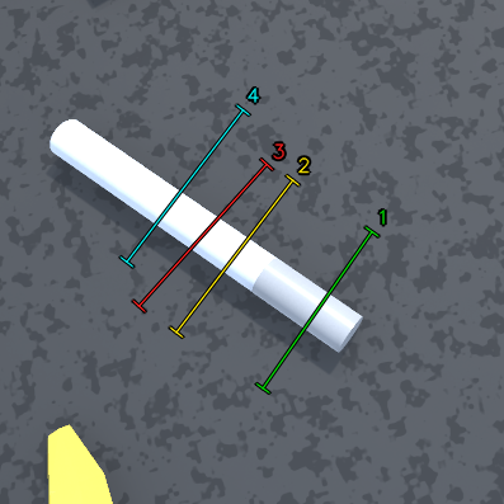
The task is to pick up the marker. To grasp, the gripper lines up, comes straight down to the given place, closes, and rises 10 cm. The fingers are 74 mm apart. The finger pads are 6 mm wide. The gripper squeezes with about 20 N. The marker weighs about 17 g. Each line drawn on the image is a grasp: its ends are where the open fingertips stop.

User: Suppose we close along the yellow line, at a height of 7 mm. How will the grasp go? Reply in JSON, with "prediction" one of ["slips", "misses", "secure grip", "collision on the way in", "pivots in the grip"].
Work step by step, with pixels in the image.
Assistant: Open fingertips: (176, 332) and (292, 180)
Way in: clear.
The fingers overlap it by 9 mm from their tips.
Width at the pads: 15 mm
Once gripped, the pads press on it head-on.
Weight: about 17 g
Center of mass: (204, 233), 15 mm horizontally from the middle of where it's gripped
The pads can hold that.
Answer: {"prediction": "secure grip"}
